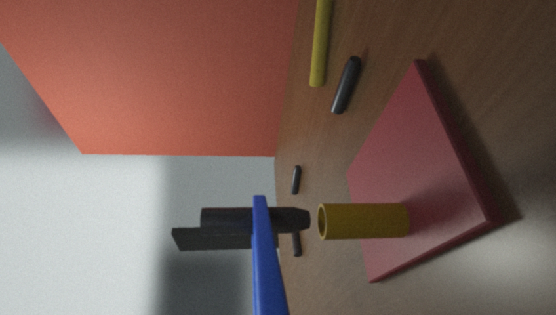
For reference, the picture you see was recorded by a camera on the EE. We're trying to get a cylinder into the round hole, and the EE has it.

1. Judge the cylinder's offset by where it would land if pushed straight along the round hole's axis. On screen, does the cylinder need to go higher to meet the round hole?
No
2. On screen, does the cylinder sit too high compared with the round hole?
Yes
